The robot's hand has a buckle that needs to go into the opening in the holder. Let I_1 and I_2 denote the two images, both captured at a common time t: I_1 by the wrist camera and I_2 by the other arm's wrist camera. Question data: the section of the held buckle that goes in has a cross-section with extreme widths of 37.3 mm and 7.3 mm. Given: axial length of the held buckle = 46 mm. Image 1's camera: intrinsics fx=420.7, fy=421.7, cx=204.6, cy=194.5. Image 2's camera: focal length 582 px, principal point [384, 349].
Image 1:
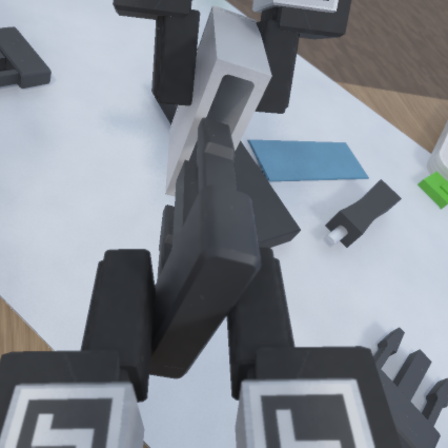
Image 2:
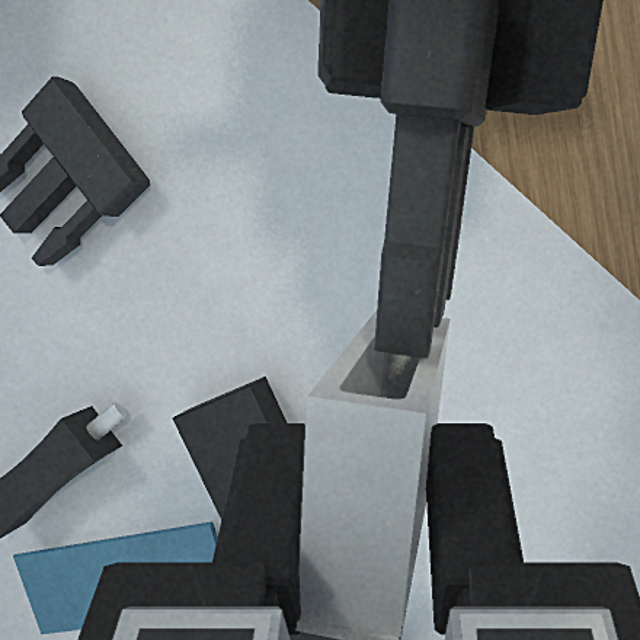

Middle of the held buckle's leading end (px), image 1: [193, 173]
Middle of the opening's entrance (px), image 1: [212, 142]
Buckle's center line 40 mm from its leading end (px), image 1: [192, 298]
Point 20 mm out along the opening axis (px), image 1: [215, 196]
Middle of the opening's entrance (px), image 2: [395, 348]
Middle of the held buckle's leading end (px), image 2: [418, 318]
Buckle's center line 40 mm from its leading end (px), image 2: [452, 34]
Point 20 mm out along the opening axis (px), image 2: [408, 206]
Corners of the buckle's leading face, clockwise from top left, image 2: [412, 289], [451, 295], [427, 359], [372, 350]
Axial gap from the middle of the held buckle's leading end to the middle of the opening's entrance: 2.4 mm
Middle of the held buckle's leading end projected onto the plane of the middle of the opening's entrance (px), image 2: [416, 332]
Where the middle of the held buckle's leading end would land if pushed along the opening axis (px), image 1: [193, 167]
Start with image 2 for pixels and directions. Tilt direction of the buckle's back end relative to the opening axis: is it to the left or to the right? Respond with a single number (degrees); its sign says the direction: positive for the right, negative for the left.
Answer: 1
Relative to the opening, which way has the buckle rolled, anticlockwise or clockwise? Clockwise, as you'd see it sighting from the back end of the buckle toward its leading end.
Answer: Clockwise
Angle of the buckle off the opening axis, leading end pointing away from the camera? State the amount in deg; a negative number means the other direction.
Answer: 3
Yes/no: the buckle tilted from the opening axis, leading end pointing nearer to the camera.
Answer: No
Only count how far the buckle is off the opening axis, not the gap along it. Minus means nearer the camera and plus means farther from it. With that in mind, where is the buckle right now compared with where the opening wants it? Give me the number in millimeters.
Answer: +9.3 mm
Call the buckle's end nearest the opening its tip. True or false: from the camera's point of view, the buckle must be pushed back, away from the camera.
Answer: False
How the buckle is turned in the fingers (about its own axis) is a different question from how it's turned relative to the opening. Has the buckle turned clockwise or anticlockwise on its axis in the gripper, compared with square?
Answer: Clockwise
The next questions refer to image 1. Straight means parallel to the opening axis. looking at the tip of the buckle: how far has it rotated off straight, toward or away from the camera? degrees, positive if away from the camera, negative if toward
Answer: +3°
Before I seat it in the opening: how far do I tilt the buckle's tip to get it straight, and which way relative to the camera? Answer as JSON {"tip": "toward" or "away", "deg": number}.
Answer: {"tip": "toward", "deg": 3}
